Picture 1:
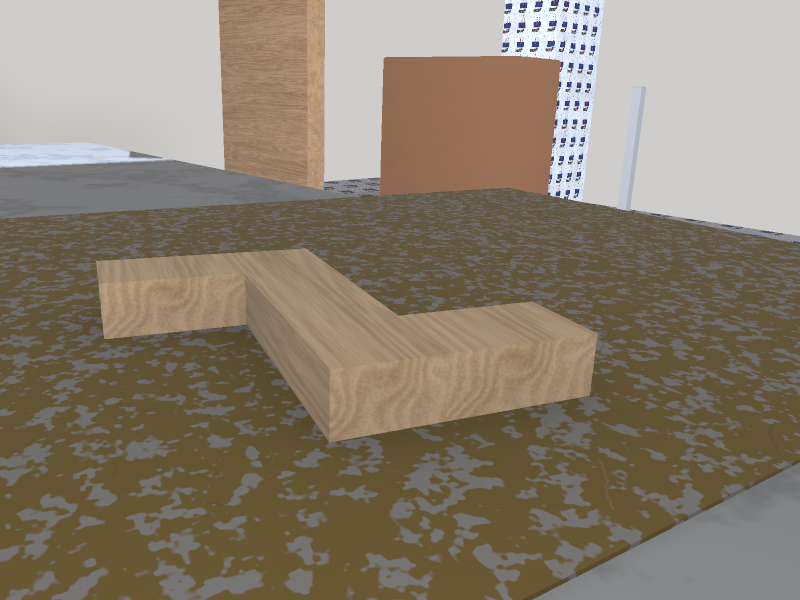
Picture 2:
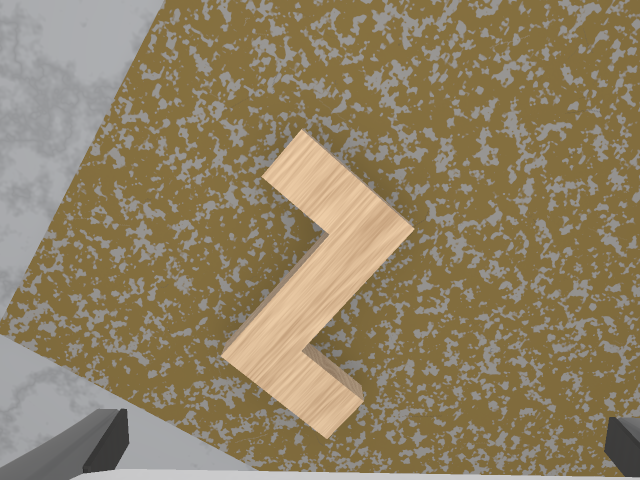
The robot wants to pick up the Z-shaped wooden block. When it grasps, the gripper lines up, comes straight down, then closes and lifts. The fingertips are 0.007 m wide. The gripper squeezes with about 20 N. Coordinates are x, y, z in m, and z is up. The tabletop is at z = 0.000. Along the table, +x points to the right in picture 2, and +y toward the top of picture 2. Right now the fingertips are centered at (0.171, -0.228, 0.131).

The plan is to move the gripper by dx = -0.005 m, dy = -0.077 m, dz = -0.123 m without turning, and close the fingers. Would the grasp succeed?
No

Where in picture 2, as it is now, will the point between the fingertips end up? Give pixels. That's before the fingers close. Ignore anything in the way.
(329, 430)
